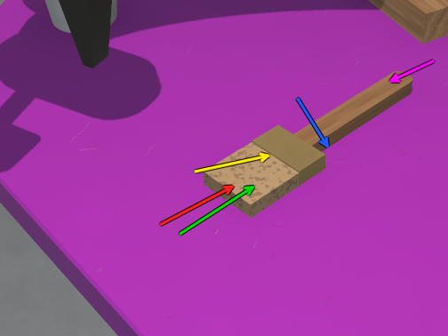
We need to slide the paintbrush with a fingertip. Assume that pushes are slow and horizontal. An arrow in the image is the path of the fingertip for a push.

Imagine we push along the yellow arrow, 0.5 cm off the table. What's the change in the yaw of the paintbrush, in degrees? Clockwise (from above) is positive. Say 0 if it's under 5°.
-11
